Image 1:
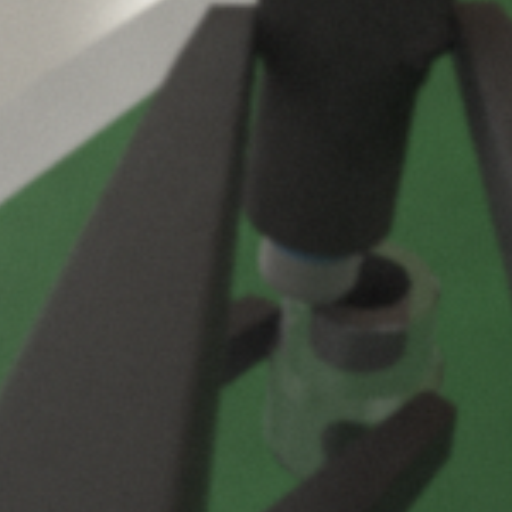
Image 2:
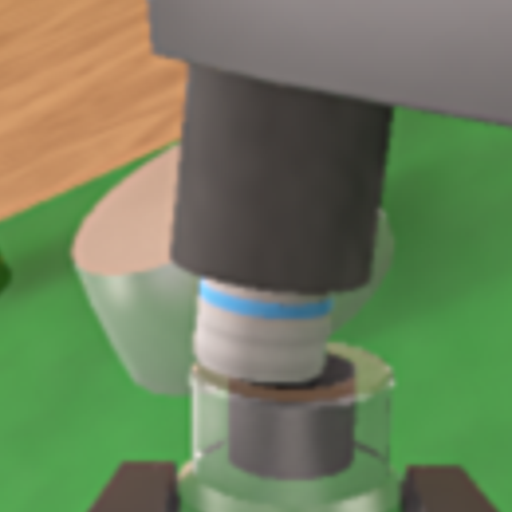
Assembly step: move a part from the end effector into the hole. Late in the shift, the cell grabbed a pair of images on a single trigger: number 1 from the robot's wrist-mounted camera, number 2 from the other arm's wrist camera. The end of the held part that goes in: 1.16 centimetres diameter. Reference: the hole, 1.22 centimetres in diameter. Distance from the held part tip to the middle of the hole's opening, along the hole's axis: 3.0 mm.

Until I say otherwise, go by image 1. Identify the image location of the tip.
(307, 272)
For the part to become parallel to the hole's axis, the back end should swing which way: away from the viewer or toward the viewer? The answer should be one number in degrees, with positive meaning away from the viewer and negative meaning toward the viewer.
3
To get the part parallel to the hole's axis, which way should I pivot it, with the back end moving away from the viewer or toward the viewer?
Away
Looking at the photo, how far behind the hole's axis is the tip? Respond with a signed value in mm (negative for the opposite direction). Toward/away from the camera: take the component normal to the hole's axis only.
-4
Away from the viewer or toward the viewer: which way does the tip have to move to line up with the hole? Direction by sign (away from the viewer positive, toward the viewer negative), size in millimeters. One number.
4
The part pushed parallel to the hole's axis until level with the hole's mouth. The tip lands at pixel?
(305, 293)
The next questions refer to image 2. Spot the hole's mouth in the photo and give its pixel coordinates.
(292, 368)
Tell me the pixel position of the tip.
(258, 361)
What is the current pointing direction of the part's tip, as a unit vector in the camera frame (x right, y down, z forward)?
[-0.12, 0.95, 0.28]
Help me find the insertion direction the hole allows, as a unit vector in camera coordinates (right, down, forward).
[-0.01, 0.96, 0.29]
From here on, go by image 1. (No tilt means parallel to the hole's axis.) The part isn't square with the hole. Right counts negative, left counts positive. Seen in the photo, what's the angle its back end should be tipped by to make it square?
5°
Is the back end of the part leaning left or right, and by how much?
Right, 5°
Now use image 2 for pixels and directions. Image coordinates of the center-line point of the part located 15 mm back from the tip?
(278, 197)
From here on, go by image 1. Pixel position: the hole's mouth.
(362, 279)
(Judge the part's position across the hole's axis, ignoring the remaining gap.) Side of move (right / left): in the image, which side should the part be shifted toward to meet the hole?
Right
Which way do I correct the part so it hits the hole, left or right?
right
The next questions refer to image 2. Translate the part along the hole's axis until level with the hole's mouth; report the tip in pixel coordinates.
(258, 393)
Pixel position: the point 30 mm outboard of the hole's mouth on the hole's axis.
(298, 46)
